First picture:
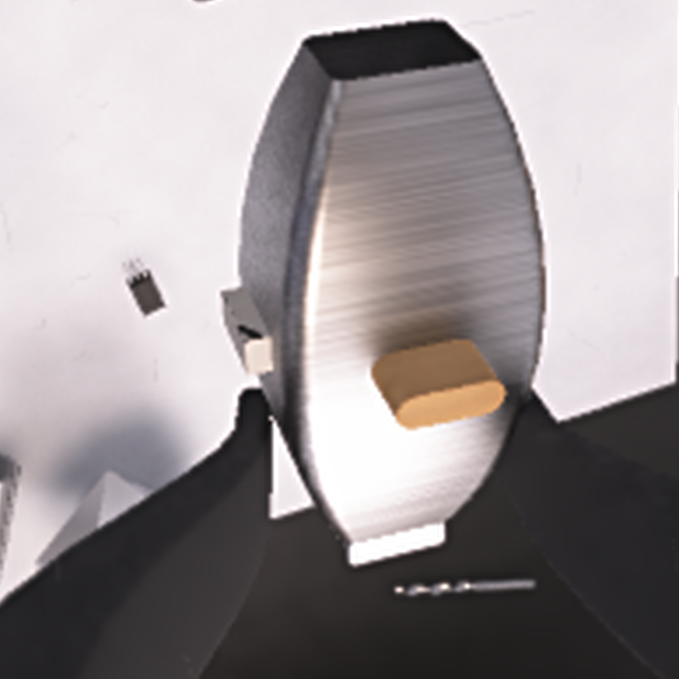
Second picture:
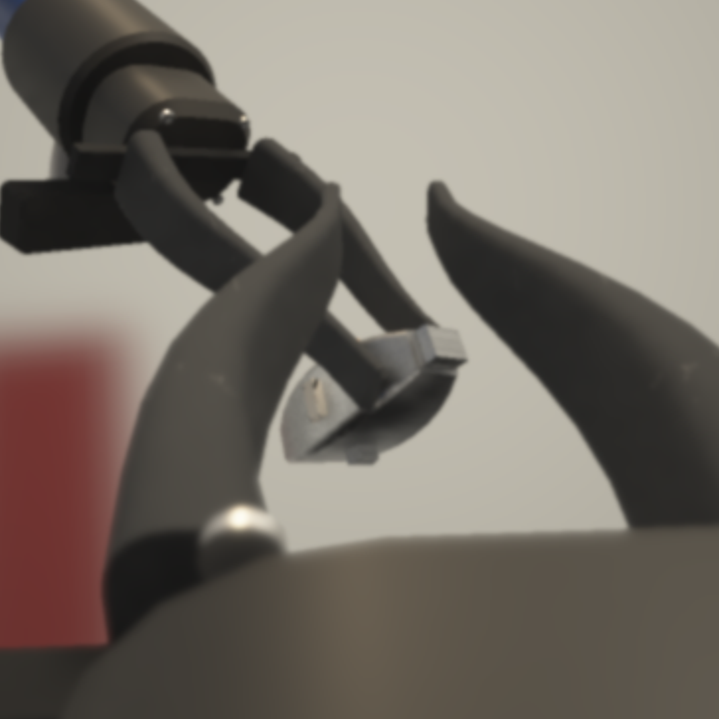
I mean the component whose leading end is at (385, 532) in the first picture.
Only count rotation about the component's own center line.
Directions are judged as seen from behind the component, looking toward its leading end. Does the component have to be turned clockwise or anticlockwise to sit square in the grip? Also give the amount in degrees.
Clockwise, 16.0°

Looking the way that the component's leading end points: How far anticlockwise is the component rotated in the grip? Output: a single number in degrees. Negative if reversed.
16.0
